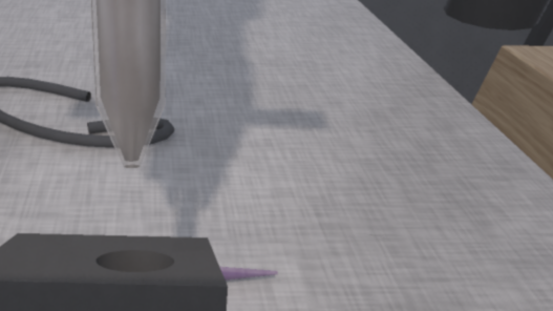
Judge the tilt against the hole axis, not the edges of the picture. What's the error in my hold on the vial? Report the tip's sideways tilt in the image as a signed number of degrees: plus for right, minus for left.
2°
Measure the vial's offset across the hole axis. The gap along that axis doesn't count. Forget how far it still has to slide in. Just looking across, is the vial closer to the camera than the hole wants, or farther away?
closer
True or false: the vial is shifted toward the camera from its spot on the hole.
True
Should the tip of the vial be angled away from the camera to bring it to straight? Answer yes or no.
no
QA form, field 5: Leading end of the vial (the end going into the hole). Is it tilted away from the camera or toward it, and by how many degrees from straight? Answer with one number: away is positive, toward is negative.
8°
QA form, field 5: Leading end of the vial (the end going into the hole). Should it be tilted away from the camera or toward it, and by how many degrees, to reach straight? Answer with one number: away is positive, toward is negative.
-8°
